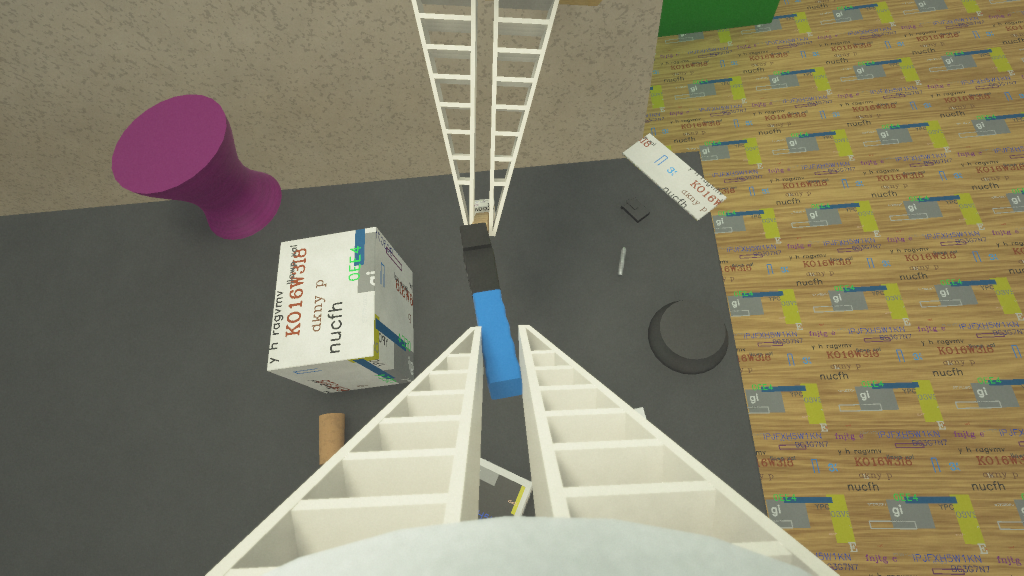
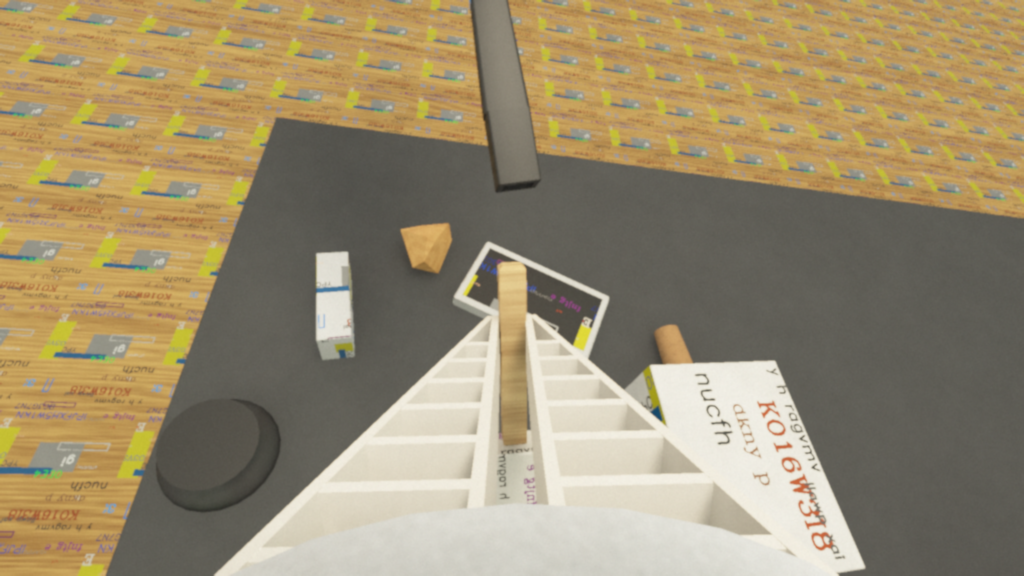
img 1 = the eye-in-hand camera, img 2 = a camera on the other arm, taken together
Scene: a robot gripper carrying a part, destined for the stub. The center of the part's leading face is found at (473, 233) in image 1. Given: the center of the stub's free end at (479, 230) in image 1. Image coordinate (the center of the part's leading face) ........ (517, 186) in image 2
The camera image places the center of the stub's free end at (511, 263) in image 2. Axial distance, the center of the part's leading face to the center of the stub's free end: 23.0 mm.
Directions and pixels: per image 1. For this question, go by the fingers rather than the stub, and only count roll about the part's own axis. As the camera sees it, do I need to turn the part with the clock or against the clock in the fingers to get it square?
with
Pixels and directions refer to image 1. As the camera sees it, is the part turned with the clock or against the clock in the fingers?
against
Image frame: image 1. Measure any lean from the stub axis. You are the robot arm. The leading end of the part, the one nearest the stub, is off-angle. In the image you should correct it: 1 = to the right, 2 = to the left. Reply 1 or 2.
1
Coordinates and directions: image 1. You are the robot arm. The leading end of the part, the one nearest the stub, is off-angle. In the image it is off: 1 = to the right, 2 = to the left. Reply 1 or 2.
2
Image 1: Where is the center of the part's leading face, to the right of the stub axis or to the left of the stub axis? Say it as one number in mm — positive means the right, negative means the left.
-2
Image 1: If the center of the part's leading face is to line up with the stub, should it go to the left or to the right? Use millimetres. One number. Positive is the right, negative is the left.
2
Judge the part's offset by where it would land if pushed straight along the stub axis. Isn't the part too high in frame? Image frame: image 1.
Yes
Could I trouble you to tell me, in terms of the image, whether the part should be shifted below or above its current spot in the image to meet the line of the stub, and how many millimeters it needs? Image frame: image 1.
Below, 2 mm
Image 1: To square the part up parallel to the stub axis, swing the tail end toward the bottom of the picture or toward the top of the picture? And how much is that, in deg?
20 degrees up
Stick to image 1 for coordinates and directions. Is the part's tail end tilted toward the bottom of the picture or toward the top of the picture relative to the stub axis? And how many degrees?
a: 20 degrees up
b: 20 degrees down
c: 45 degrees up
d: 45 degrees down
b
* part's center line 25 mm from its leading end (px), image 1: (479, 261)
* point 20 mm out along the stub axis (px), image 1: (478, 236)
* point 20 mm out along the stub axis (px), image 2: (510, 196)
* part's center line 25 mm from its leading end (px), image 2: (503, 99)
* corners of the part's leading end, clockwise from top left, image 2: (498, 185), (542, 179), (535, 187), (495, 193)
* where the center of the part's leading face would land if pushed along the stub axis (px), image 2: (518, 265)
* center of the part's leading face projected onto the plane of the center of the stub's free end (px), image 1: (475, 226)
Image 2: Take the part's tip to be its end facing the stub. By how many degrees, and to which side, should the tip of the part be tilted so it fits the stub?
8° to the left
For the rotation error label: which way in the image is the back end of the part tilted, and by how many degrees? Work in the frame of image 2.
Left, 8°
